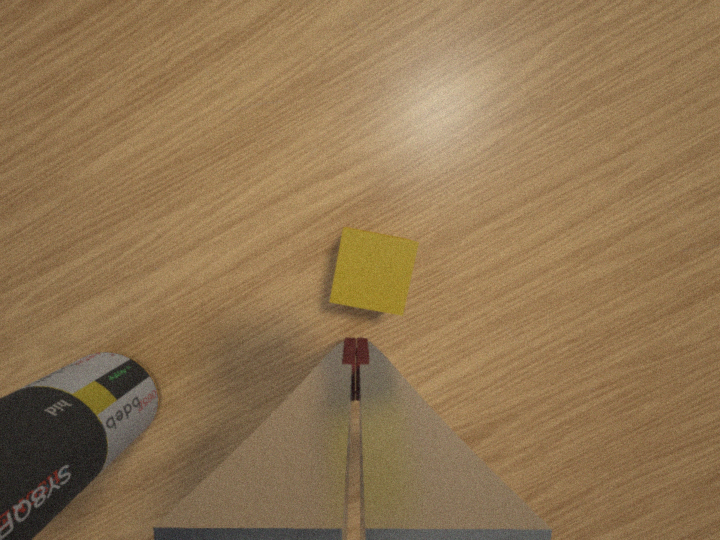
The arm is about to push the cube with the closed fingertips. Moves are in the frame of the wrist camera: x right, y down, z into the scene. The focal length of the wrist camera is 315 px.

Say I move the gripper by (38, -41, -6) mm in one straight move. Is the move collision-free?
No

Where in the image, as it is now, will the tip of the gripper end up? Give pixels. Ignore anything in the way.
(435, 270)

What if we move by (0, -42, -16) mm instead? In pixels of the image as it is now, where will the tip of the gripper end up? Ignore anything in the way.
(355, 269)

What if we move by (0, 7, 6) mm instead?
(356, 362)
